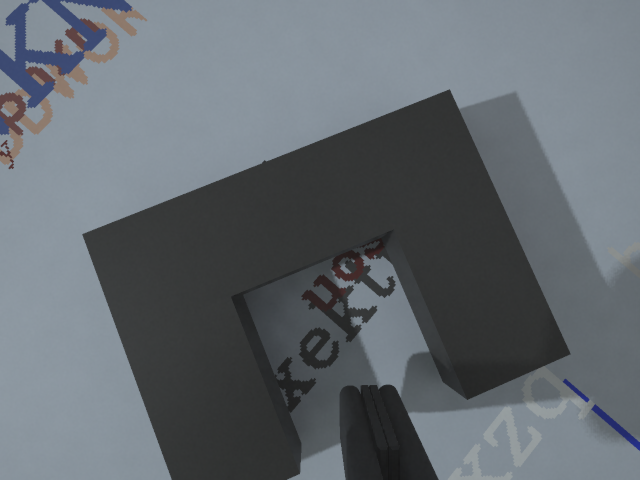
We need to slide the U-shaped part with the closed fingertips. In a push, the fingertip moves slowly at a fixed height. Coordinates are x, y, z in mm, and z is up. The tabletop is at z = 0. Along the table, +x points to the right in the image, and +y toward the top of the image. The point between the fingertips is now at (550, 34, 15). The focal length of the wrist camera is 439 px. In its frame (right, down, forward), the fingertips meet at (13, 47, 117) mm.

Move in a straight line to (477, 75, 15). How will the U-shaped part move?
It slides, and turns clockwise by about 40° (seen from above).
